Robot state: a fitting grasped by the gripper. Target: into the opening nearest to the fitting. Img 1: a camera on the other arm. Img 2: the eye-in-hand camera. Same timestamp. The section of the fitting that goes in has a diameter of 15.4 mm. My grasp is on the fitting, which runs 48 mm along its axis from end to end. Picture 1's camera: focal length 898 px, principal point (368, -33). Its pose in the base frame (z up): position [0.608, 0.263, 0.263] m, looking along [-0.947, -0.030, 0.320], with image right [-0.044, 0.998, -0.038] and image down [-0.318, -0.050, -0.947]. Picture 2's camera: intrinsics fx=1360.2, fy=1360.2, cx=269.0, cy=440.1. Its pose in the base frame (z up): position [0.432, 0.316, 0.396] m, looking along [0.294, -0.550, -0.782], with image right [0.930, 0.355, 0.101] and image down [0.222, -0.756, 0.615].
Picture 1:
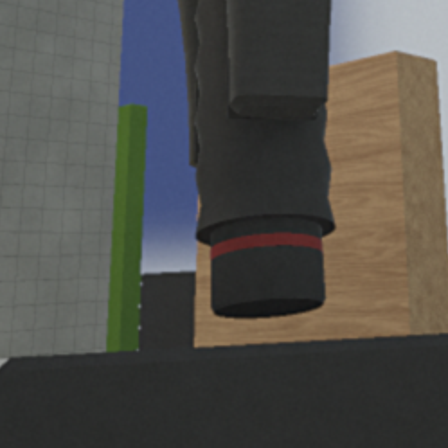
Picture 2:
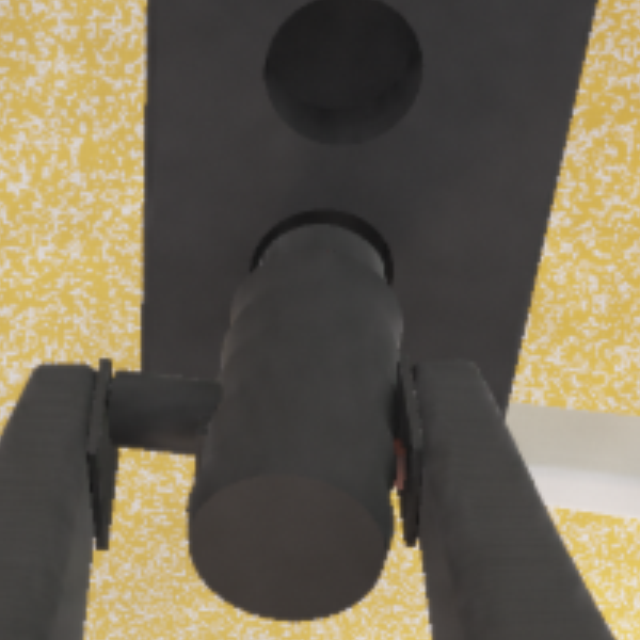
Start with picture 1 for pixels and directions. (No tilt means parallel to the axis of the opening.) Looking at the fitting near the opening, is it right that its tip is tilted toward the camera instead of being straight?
Yes
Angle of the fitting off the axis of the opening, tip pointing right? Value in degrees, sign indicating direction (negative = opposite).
1
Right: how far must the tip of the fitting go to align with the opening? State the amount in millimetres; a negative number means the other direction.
-2.0
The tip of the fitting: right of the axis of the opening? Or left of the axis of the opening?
right
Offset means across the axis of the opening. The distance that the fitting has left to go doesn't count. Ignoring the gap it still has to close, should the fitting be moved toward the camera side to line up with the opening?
Yes
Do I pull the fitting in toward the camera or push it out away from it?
Pull it in toward the camera, 0.7 mm.
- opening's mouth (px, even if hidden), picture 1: (254, 348)
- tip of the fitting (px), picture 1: (269, 309)
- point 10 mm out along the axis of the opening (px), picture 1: (254, 267)
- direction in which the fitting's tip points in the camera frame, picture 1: [0.09, 0.87, -0.49]
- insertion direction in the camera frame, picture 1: [0.06, 0.92, -0.40]
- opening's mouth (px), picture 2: (321, 273)
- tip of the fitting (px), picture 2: (321, 279)
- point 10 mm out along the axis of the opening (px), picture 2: (325, 317)
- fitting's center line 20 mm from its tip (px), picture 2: (309, 375)
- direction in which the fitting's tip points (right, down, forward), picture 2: [0.10, -0.61, 0.79]
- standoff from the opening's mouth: 4.7 mm
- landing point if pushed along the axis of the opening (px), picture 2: (320, 259)
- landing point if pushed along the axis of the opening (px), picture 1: (269, 347)
